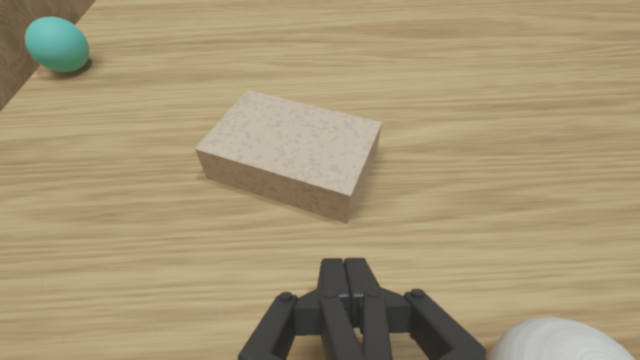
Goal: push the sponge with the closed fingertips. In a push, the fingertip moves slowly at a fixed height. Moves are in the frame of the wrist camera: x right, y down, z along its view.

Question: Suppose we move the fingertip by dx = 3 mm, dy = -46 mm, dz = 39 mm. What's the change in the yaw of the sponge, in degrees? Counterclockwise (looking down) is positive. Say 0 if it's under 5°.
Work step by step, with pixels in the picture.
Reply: The push goes from [343, 271] to [343, 169].
In the picture, it goes mostly up.
The center of mass is at [292, 150]. Projected to the push's height, it's at [291, 140].
The push's line passes right of the center of mass.
Pushing up, right of the center of mass, turns it counterclockwise.
Answer: 15
